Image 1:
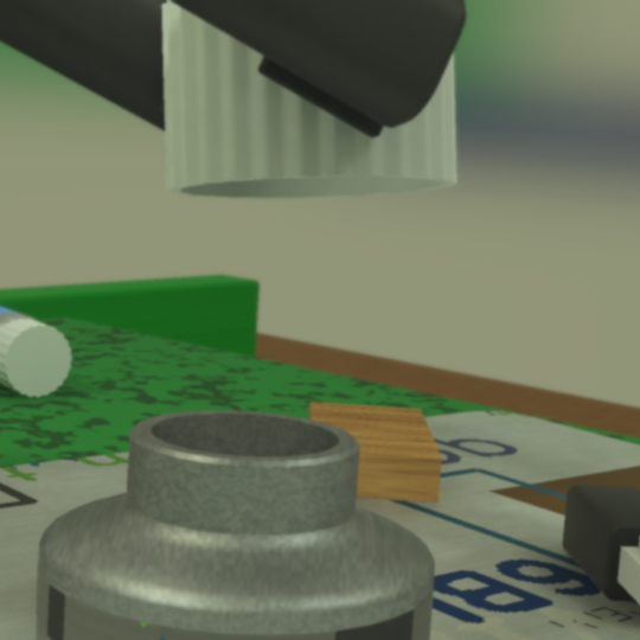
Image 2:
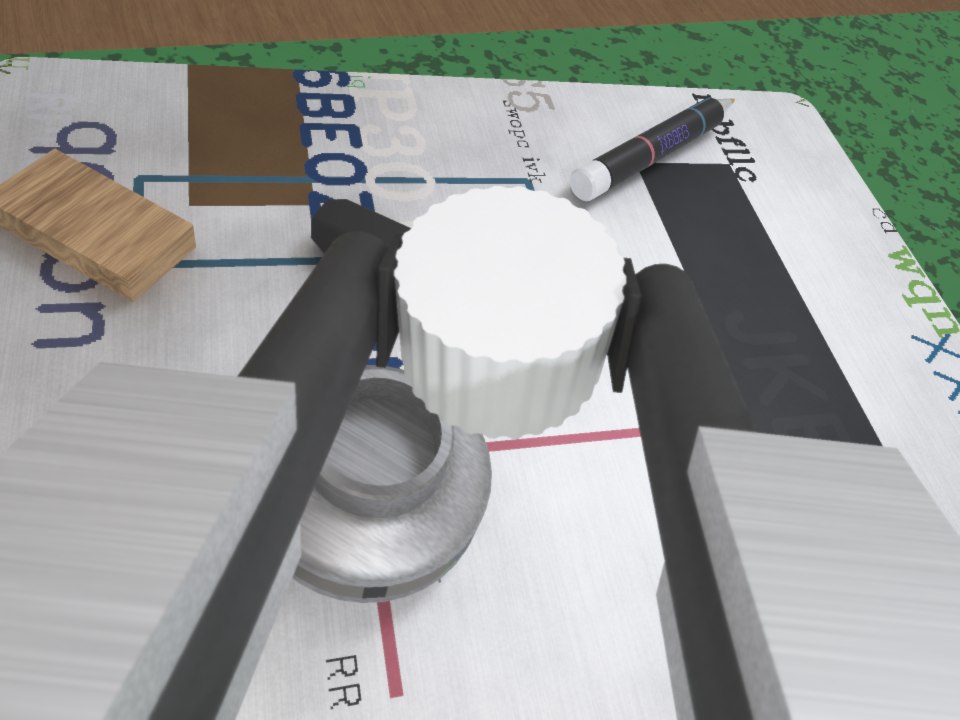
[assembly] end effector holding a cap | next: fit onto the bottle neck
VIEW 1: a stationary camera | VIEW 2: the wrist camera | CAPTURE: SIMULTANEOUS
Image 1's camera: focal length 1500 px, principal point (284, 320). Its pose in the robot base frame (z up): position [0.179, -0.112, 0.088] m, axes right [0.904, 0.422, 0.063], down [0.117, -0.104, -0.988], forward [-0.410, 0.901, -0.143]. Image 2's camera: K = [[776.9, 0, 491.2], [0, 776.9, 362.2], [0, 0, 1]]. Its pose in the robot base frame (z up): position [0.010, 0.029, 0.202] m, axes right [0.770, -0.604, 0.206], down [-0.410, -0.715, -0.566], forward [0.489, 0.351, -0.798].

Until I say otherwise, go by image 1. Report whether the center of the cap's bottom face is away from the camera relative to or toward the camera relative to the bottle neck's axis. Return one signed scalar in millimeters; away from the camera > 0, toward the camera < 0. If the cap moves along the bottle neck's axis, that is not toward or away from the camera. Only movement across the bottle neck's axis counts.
-20

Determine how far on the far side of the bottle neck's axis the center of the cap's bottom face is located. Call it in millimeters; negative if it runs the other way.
-20

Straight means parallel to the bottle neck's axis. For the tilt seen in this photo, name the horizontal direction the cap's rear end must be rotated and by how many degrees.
Right, 5°

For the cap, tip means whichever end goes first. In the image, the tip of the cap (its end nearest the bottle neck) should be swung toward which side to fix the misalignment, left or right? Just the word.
left

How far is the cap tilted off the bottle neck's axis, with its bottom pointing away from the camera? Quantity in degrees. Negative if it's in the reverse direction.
-8

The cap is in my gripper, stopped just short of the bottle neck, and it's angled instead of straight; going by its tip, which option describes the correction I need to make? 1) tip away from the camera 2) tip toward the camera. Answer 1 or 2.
1
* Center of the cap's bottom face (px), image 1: (311, 187)
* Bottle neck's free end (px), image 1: (245, 433)
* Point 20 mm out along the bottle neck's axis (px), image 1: (252, 311)
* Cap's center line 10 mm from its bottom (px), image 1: (309, 118)
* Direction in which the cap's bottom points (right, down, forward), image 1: [0.03, 1.00, 0.01]
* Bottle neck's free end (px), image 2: (380, 429)
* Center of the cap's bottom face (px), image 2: (502, 350)
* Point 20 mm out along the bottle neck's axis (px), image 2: (388, 385)
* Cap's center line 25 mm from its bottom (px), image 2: (510, 271)
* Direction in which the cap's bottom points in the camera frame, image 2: [-0.05, 0.56, 0.83]
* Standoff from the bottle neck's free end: 41 mm
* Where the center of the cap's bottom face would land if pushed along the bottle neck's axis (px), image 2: (466, 446)
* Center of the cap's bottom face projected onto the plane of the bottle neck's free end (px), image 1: (293, 467)
